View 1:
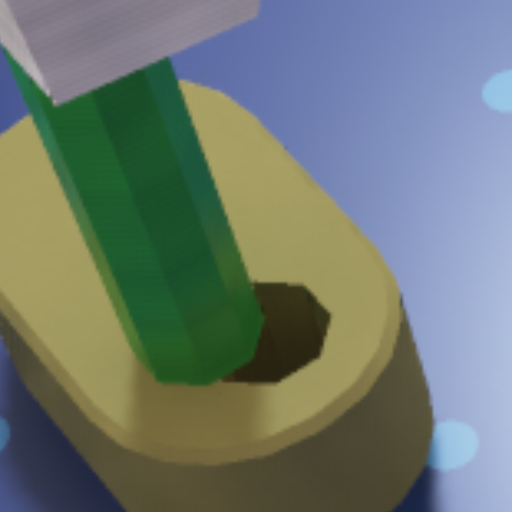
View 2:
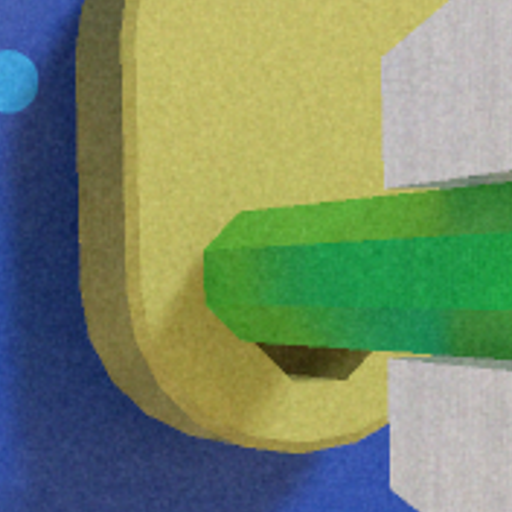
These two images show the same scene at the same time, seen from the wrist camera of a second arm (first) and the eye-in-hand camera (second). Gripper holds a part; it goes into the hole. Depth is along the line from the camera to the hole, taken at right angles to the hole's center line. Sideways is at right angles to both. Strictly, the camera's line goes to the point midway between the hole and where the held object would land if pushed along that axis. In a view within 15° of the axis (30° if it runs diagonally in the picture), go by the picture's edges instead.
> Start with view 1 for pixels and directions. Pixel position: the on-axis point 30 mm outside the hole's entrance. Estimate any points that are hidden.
(154, 35)

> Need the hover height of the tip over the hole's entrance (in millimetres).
0.2 mm

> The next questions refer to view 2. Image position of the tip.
(266, 275)

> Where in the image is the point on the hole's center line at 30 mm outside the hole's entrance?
(501, 319)

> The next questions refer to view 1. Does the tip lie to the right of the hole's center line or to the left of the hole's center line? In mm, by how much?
left, 4.5 mm

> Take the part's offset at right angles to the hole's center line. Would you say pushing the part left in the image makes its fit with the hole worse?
Yes

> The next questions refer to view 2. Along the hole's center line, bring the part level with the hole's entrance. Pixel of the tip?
(265, 275)

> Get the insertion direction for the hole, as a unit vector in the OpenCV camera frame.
[-0.17, 0.01, 0.99]

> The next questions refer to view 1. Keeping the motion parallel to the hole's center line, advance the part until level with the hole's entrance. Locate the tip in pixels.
(199, 336)

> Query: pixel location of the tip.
(198, 335)

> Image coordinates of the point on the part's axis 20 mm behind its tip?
(123, 146)

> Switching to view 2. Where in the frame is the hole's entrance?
(318, 314)

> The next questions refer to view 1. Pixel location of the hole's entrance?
(263, 332)

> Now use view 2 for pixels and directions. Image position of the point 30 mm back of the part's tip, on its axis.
(437, 272)
